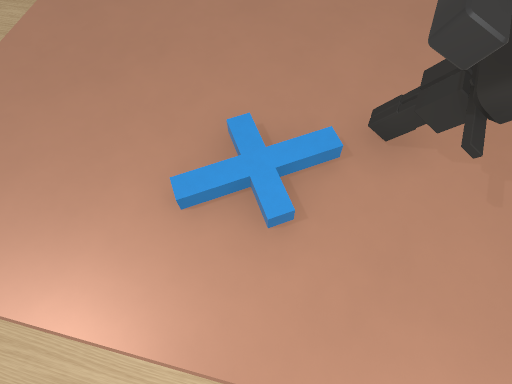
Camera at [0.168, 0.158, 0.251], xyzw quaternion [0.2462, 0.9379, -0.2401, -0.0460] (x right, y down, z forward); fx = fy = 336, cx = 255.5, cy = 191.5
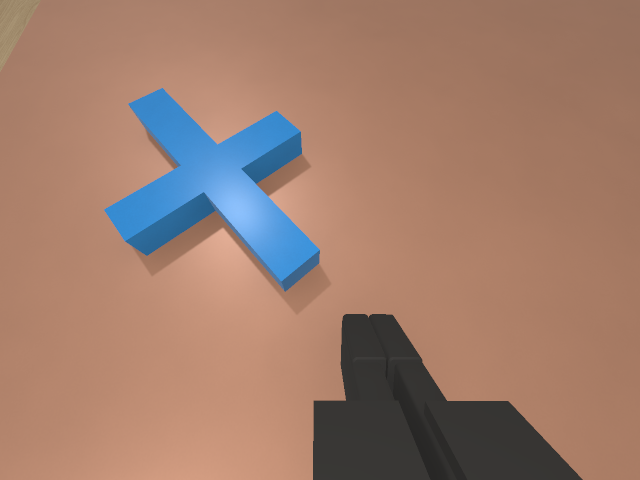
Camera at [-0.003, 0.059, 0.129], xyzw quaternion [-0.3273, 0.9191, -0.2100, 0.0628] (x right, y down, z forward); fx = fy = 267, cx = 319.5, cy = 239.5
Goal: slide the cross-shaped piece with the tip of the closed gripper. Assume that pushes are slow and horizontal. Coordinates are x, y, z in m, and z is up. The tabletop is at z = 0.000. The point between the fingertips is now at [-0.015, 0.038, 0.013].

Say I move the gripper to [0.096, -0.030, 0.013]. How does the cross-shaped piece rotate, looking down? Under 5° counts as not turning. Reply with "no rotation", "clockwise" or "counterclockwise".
counterclockwise
